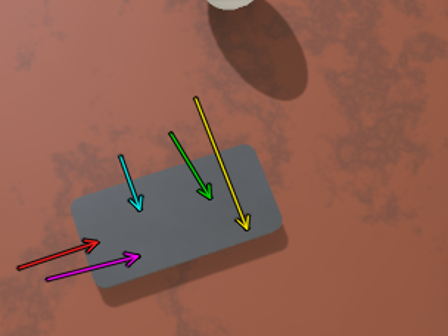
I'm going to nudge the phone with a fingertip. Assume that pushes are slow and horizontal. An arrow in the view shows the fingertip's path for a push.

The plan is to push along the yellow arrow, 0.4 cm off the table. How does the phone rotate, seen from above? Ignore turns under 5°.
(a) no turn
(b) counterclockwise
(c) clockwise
c
